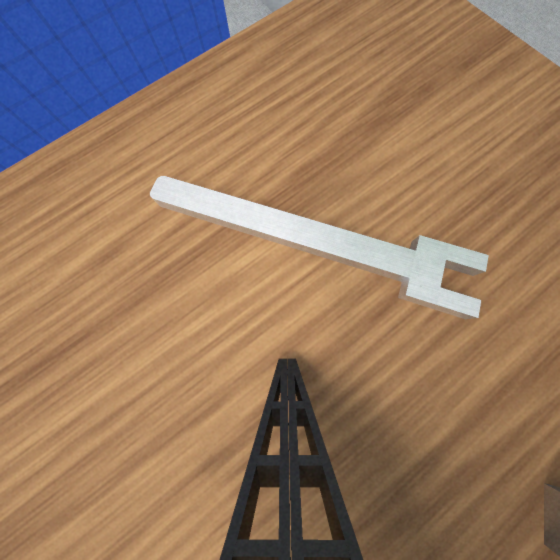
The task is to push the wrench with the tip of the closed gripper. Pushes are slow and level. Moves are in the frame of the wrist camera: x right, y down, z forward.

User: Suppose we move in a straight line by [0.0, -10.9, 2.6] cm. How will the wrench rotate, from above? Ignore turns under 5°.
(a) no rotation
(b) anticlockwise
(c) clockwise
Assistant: c

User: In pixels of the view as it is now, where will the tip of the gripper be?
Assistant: [285, 176]
